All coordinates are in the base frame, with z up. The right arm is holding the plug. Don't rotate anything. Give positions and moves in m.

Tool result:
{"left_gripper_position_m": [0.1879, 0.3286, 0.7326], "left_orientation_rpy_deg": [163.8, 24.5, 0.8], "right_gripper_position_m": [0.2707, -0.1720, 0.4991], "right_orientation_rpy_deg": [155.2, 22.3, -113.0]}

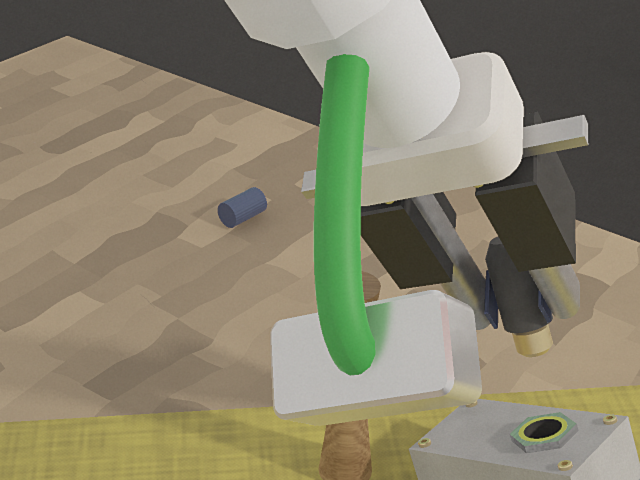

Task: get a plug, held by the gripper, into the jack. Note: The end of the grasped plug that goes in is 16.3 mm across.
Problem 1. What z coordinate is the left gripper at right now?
0.7326 m
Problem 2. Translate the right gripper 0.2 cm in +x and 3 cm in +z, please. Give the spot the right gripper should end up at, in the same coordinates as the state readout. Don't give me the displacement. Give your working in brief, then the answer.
Now at [0.2707, -0.1720, 0.4991]
Move by [0.0020, 0.0000, 0.0300]
x: 0.2707 + 0.0020 = 0.2727
y: -0.1720 + 0.0000 = -0.1720
z: 0.4991 + 0.0300 = 0.5291
Final answer: [0.2727, -0.1720, 0.5291]
